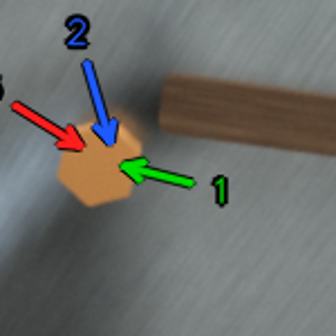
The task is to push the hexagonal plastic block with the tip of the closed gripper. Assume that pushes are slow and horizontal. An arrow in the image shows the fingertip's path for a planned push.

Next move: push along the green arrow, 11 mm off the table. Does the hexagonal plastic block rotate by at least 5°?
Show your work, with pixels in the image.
The push goes from (190, 183) to (124, 166).
In the image, it goes mostly left.
The center of mass is at (100, 160).
The push's line passes through the center of mass.
Pushing left, through the center of mass, slides it with almost no turn.
Answer: No.
